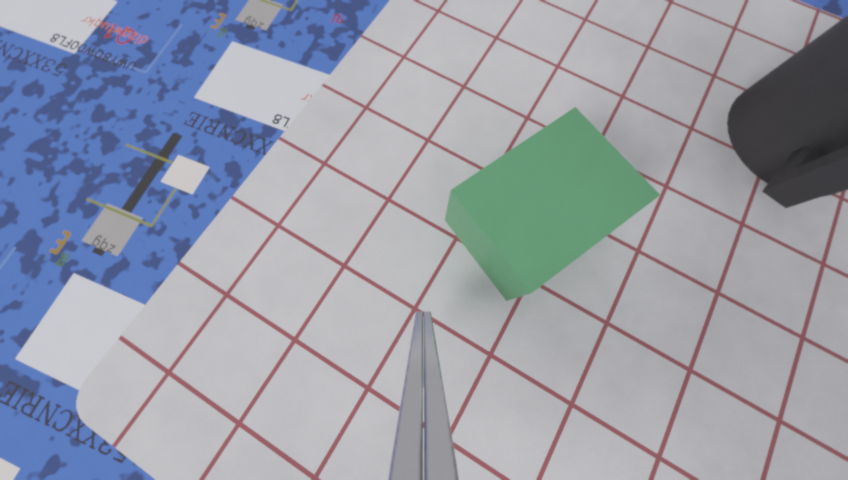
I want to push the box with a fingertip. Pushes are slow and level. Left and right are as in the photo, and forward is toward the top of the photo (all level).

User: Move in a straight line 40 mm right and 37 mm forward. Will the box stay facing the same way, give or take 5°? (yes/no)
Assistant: yes

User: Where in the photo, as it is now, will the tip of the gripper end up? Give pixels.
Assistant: (516, 234)

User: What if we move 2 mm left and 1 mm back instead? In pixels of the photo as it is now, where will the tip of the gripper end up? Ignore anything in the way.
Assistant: (417, 326)

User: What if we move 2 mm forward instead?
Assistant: (423, 317)
